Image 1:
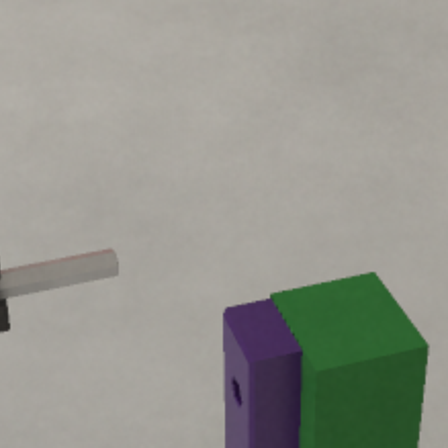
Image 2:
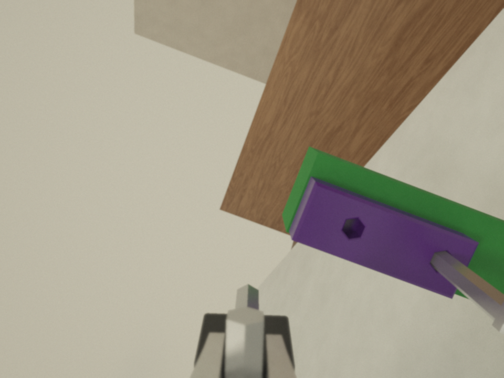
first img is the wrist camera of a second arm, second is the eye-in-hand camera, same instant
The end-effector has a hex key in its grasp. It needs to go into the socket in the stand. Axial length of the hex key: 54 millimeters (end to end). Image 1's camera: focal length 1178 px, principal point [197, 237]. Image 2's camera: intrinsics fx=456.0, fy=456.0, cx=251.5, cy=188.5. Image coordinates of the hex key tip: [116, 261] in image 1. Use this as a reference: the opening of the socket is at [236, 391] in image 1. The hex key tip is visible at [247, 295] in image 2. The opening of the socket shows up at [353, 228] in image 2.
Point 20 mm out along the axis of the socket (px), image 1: [156, 410]
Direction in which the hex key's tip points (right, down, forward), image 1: [0.96, -0.19, 0.23]
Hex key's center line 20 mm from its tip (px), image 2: [246, 328]
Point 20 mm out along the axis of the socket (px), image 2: [368, 246]
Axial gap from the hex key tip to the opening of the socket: 22.0 mm
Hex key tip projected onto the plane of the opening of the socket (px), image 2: [249, 268]
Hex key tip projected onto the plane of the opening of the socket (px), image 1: [203, 244]
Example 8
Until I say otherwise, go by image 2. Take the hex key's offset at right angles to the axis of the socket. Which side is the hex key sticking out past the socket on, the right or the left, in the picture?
left
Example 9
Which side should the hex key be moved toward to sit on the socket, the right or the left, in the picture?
right
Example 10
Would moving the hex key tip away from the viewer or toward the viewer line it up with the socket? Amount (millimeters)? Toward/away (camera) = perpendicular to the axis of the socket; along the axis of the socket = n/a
2.3 mm toward
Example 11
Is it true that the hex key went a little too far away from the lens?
Yes
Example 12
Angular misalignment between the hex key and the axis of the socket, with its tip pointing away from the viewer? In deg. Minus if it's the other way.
0
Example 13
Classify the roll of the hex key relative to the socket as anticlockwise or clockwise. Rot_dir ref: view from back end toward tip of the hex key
Anticlockwise
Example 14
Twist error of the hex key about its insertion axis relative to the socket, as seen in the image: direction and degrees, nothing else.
counterclockwise 19°
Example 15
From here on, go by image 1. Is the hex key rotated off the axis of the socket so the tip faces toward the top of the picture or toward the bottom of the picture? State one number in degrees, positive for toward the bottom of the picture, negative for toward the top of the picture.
0
